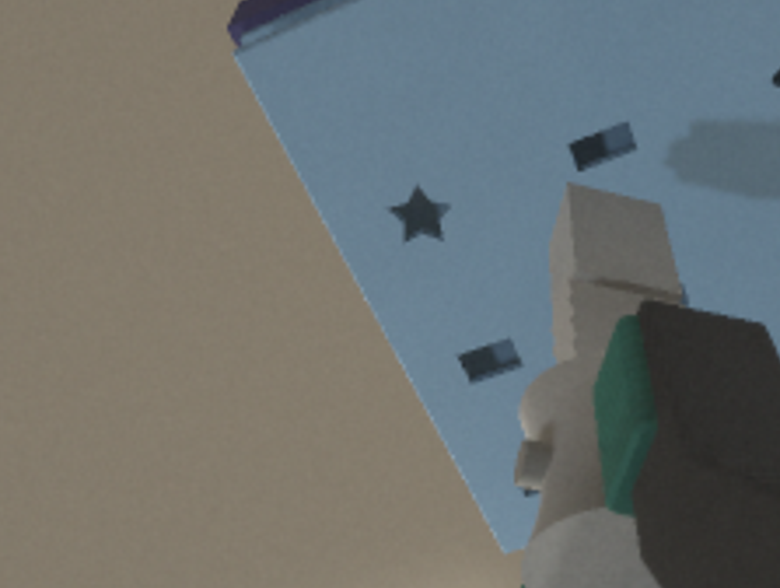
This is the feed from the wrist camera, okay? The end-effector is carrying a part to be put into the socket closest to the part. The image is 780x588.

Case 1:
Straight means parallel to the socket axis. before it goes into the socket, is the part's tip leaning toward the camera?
no
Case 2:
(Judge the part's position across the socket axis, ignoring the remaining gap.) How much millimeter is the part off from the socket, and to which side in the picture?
1.7 mm to the left
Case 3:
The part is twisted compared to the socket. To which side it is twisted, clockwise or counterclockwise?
Clockwise
